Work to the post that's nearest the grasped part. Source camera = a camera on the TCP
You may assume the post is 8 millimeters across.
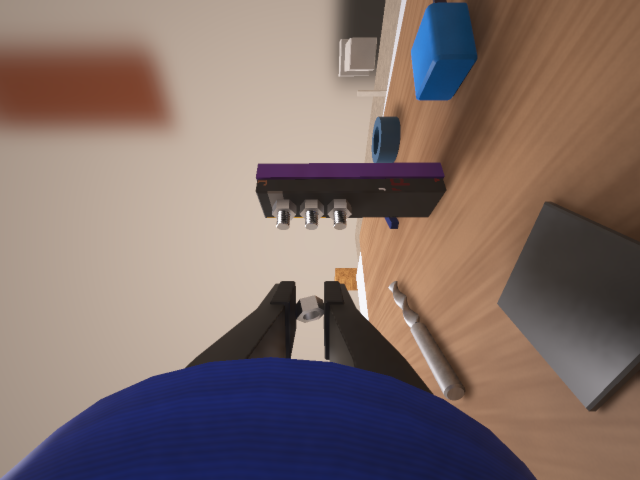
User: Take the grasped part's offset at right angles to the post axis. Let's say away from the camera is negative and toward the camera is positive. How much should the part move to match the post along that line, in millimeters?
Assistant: -2 mm
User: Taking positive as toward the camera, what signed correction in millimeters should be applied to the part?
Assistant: -2 mm
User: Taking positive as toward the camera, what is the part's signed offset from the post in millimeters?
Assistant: +2 mm
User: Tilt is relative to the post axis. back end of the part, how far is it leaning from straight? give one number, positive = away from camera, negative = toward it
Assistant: -13°
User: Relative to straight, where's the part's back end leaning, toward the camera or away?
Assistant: It's leaning toward the camera.
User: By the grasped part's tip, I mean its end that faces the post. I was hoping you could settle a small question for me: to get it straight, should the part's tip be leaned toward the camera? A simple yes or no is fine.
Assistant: Yes
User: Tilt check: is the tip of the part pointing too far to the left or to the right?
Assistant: left
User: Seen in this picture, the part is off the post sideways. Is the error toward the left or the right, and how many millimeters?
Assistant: Toward the left, 1 mm
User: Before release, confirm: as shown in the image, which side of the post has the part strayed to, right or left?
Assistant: Left
